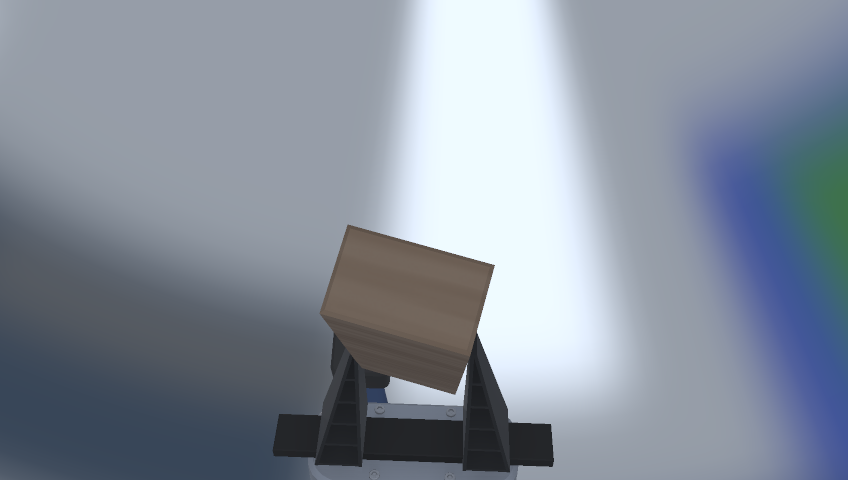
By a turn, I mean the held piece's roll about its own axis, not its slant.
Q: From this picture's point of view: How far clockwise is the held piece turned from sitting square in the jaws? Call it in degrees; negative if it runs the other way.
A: 14
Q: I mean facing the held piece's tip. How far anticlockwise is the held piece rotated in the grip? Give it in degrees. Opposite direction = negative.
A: -14
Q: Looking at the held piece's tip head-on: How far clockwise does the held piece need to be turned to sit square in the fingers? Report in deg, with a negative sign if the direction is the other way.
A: -14
